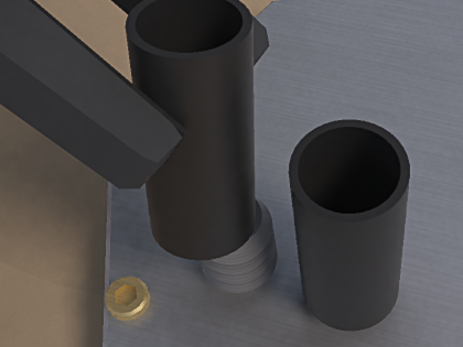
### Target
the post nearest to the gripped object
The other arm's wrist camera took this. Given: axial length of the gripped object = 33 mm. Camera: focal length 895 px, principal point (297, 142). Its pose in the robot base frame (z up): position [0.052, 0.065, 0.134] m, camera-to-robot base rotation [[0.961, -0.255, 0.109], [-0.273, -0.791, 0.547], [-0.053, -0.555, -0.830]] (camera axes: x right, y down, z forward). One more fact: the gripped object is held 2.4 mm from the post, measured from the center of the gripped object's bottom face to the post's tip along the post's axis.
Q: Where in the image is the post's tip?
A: (229, 216)

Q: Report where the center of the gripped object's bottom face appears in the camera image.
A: (203, 222)

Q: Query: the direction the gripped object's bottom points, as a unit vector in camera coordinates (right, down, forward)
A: [-0.02, 0.75, 0.66]

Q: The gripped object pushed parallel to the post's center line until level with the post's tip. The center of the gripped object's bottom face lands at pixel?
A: (205, 230)

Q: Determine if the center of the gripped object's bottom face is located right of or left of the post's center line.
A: Left

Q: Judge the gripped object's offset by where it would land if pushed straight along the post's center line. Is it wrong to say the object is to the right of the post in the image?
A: Yes

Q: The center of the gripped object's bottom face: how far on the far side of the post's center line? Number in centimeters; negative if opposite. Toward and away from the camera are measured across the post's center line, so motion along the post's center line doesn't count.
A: -0.12

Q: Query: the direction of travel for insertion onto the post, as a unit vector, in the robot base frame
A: [0.00, 0.00, -1.00]

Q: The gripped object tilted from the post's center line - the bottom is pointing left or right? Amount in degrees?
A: 8° left

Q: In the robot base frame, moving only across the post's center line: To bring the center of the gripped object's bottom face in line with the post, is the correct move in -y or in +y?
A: +y

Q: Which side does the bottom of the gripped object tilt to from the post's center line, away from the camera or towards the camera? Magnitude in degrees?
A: 13° towards

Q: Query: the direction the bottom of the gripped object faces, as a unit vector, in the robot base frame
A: [-0.14, -0.23, -0.96]
